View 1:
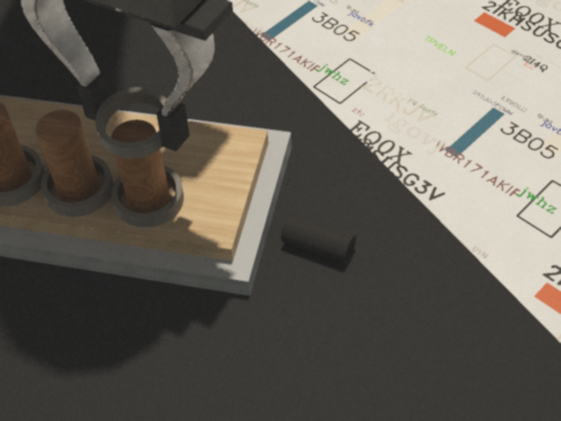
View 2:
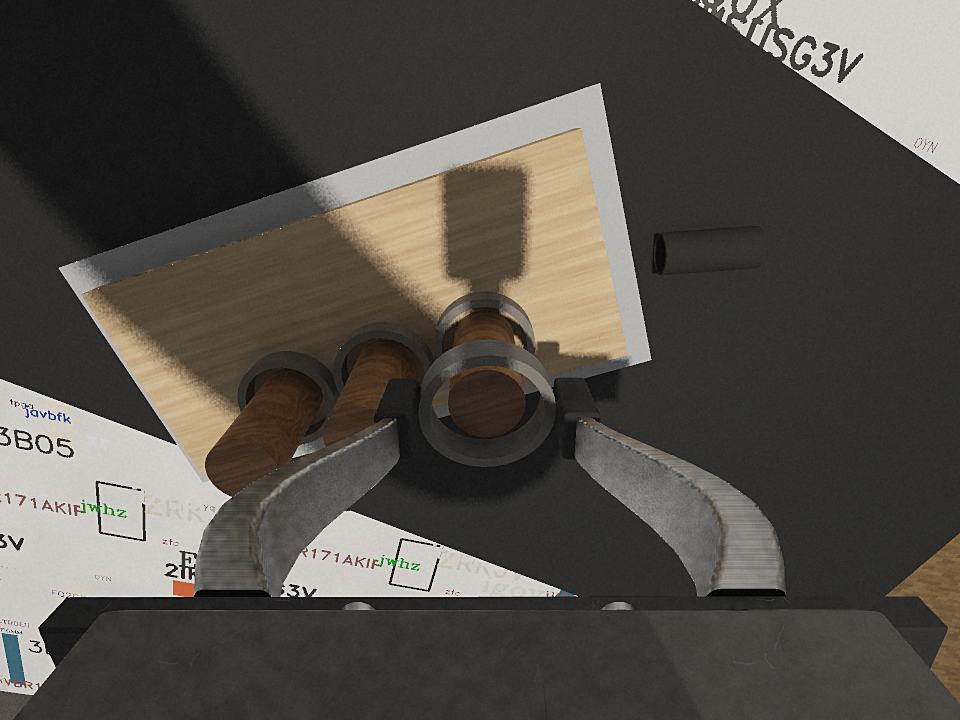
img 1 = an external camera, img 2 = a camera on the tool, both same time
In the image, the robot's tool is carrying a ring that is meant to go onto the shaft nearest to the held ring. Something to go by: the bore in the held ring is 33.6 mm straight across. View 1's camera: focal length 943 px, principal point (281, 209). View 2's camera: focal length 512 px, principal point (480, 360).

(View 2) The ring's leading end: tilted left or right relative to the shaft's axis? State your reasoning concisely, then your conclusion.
Leading end at (485, 396)
10 mm back along its center line: (487, 416)
If it were straight, that would be at (486, 413)
The difference has a component of 1.1 px right
At about 3.45 px/mm, that's 1.1 / 3.45 = 0.3 mm
Its tail end leans asin(0.3 / 10) = 2° that way, so its leading end points left
Answer: left
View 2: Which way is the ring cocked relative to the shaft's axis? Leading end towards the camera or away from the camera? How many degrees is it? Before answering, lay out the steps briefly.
If it were straight, the ring would be seen about 29° from end-on
It's seen about 35° from end-on
Its tail end leans 35 - 29 = 6° away from the camera, so its leading end points towards the camera
Answer: towards, 6 degrees
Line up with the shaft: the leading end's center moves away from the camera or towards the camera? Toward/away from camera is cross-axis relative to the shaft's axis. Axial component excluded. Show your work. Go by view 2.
View 2: leading end at (485, 396), shaft at (486, 404)
View 1: leading end at (136, 127), shaft at (133, 136)
Let g be the gap along the axis, d the offset away from view 2's camera, and s the offset to the right in view 2
s ≈ -0.2 mm
In view 2 it looks -2.4 mm out along the axis: 0.5 g + 0.87 d = -2.4
In view 1 it looks 3.8 mm out along the axis: 0.7 g - 0.53 d - 0.48 s = 3.8
Solving: g = 2.2 mm, d = -4.0 mm
Answer: away
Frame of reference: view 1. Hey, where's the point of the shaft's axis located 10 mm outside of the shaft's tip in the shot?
(130, 122)
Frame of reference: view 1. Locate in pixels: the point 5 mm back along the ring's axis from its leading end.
(135, 122)
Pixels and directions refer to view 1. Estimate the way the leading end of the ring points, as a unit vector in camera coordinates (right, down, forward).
[0.06, 0.54, 0.84]
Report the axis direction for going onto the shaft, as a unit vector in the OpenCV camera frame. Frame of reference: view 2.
[-0.01, -0.42, 0.91]
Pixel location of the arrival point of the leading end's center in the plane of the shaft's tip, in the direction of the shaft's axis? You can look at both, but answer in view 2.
(485, 393)
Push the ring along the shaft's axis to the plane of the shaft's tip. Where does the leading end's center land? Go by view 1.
(137, 130)
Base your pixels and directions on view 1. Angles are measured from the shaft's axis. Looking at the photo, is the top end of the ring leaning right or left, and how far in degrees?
Left, 3°
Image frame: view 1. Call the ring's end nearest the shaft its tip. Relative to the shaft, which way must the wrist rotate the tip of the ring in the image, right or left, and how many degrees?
Left, 3 degrees
